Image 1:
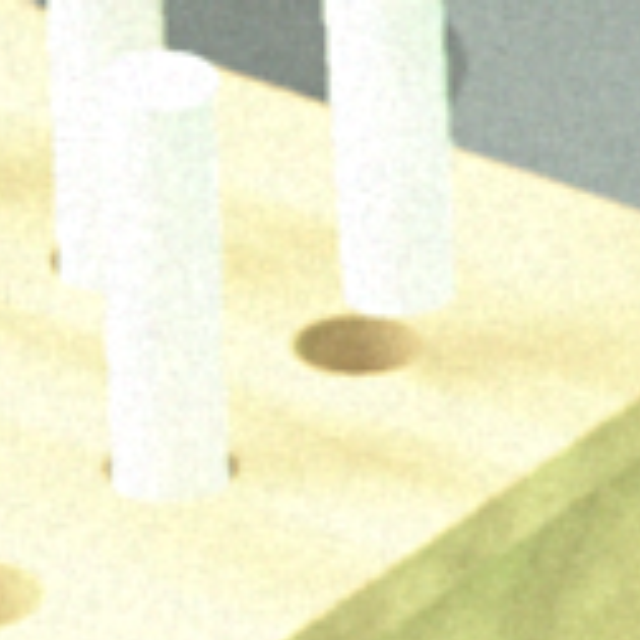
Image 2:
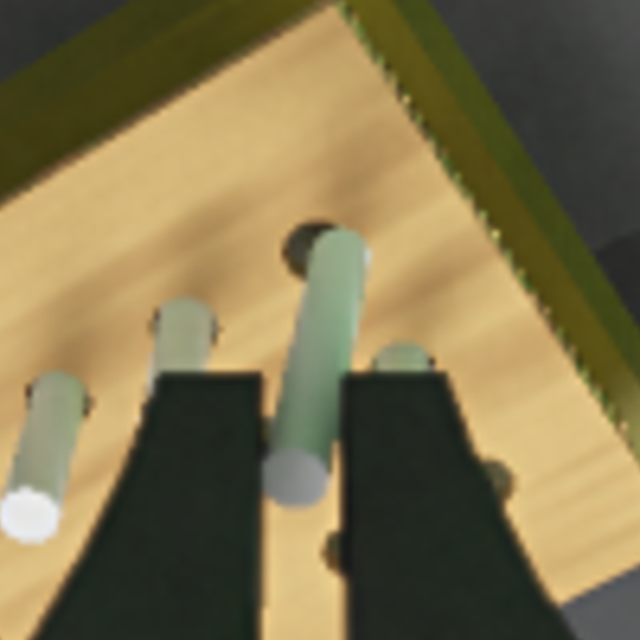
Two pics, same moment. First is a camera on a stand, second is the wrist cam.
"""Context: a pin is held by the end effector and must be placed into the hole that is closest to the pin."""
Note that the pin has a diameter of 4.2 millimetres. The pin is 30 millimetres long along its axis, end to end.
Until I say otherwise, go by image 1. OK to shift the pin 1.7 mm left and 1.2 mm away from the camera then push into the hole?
Not yet. Swing the pin's back end 2.2° right and 4.1° toward the camera, pivoting on its tip. Then make that move, and slide it straight in.
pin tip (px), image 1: (401, 292)
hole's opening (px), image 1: (357, 345)
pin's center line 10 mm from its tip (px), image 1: (386, 49)
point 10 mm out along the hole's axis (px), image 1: (352, 112)
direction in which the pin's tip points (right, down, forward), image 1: [0.01, 0.85, 0.52]
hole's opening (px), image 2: (317, 252)
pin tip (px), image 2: (341, 255)
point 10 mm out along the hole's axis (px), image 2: (314, 314)
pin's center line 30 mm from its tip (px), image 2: (294, 476)
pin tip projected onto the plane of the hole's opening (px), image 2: (341, 237)
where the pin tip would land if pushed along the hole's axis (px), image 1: (402, 360)
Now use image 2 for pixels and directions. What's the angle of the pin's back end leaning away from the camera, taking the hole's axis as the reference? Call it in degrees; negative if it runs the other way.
0.8
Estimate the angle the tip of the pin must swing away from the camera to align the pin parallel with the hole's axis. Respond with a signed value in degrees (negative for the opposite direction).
0.8
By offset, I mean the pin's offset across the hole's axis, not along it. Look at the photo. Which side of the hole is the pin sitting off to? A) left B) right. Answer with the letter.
B
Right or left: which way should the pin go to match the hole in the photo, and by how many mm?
Left, 1.7 mm
